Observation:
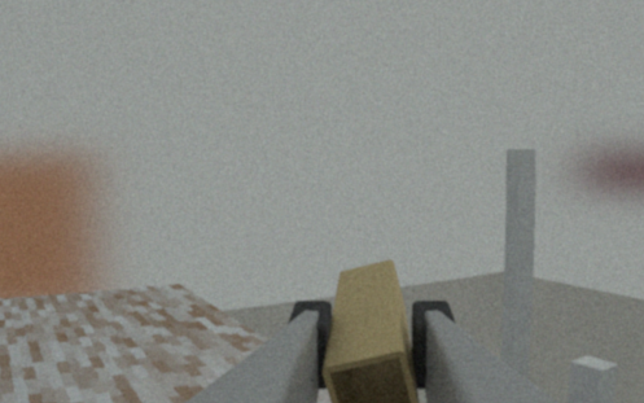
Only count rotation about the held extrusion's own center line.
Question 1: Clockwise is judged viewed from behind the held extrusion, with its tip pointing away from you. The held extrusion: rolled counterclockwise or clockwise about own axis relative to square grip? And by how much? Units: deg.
13.9° counterclockwise
